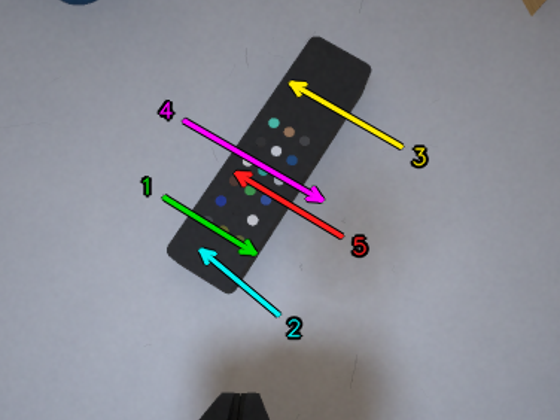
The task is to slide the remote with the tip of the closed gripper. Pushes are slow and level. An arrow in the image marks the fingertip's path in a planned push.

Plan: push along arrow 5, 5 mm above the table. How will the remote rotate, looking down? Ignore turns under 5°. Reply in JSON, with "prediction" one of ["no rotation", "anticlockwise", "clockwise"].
{"prediction": "clockwise"}
